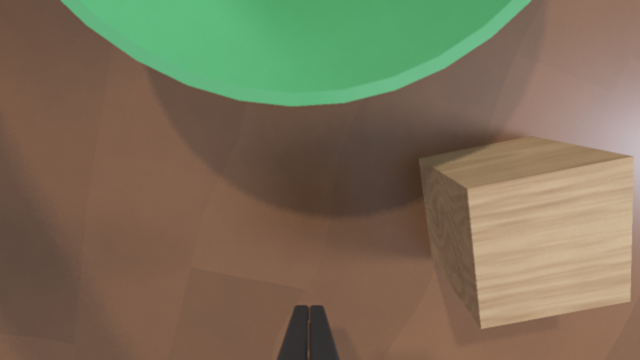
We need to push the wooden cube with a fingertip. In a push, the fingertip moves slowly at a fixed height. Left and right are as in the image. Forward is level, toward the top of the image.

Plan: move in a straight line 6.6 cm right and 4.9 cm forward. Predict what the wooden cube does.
It slides, and turns clockwise by about 30° (seen from above).

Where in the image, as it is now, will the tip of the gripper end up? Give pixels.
(501, 184)

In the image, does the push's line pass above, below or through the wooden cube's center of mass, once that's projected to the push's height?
Above it

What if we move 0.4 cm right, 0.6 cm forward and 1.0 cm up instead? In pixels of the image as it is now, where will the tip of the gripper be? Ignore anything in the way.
(319, 313)

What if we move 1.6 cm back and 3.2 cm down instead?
(310, 301)
